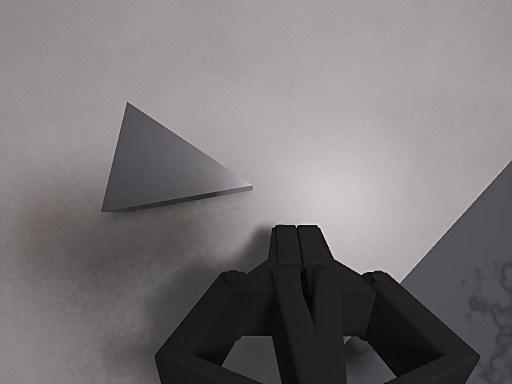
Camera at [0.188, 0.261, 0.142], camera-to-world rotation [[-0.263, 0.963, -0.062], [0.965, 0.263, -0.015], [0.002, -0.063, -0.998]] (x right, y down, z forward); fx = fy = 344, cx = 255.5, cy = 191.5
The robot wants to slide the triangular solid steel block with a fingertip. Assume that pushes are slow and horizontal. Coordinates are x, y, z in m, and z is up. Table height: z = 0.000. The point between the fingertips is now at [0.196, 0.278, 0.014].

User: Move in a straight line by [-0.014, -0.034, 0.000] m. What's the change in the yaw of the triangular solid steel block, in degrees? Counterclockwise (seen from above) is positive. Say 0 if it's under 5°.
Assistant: 25

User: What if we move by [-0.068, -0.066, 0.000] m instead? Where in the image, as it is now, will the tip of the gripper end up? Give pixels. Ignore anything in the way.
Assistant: [174, 31]

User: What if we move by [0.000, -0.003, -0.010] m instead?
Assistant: [283, 243]

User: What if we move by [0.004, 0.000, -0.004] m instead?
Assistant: [290, 256]

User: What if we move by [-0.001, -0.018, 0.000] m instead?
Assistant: [247, 233]
